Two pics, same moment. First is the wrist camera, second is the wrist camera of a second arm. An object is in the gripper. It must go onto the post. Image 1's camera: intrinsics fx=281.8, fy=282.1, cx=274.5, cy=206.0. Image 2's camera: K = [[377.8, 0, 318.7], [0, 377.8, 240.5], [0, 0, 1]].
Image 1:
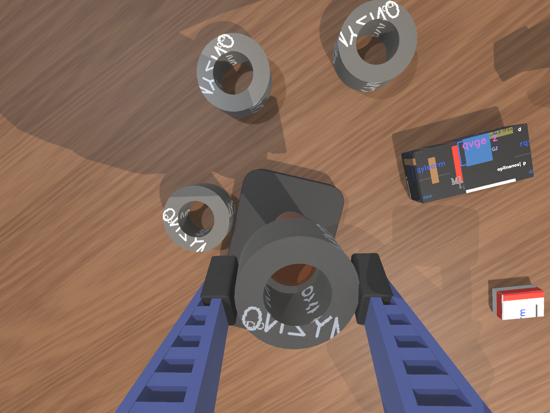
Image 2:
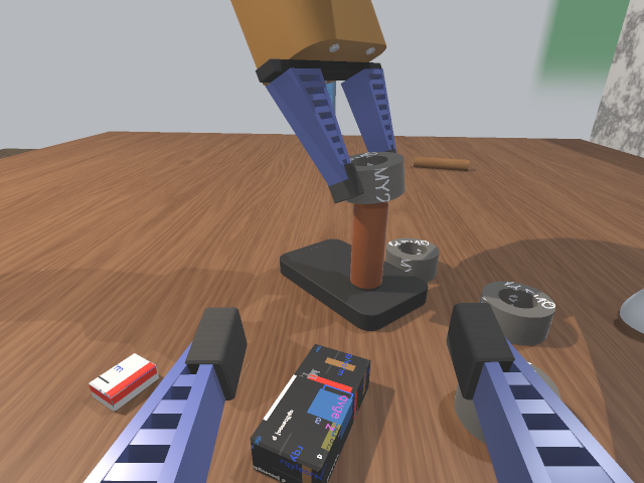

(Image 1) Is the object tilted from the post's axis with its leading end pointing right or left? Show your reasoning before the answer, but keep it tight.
Leading end at [291, 267]
10 mm back along its center line: [294, 282]
If it were straight, that would be at [291, 279]
The difference has a component of 3.5 px right
At about 3.18 px/mm, that's 3.5 / 3.18 = 1.1 mm
Its rear end leans asin(1.1 / 10) = 6° that way, so its leading end points left
Final answer: left
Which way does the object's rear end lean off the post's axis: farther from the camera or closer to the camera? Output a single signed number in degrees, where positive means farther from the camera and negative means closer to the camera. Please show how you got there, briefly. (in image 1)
If it were straight, the object would be seen about 21° from end-on
It's seen about 27° from end-on
Its rear end leans 27 - 21 = 6° farther from the camera, so its leading end points closer to the camera
Final answer: 6
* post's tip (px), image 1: [290, 263]
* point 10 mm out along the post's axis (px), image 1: [290, 273]
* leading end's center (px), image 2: [371, 192]
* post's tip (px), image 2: [371, 199]
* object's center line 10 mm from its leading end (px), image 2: [370, 174]
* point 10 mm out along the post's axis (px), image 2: [372, 182]
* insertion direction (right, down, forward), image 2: [0.00, 0.91, 0.41]
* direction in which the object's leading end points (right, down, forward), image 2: [0.13, 0.89, 0.44]
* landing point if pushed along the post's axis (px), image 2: [371, 199]
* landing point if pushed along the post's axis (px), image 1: [291, 263]
